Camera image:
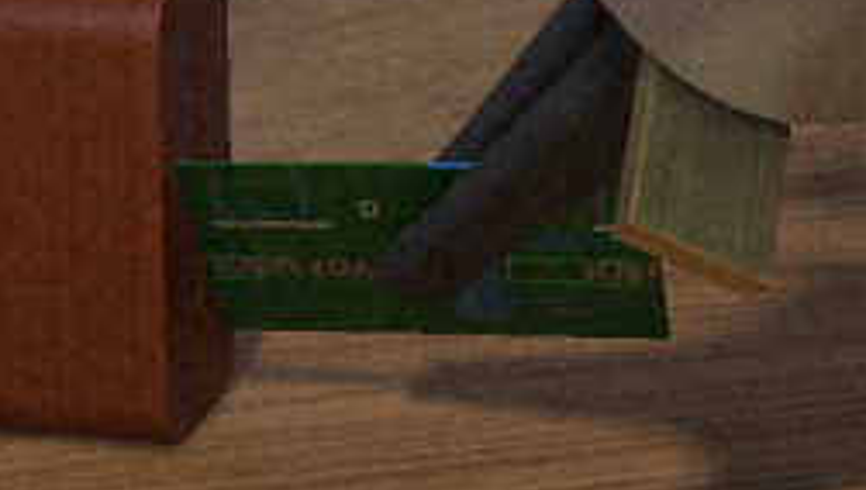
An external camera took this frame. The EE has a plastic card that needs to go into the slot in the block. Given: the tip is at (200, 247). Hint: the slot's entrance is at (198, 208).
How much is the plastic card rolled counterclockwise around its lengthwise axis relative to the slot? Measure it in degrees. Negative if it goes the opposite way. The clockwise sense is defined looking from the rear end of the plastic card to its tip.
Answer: 40

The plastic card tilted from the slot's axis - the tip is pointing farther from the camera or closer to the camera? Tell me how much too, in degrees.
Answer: 3 deg closer
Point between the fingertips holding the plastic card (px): (416, 257)
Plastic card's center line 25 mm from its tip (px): (329, 249)
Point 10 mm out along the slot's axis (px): (249, 211)
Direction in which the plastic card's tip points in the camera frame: [-0.95, 0.03, 0.30]

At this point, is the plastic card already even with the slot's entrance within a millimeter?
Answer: Yes
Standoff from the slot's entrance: 0.5 mm
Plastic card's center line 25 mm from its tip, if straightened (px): (328, 256)
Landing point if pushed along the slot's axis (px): (198, 247)
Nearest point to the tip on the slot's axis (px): (200, 208)
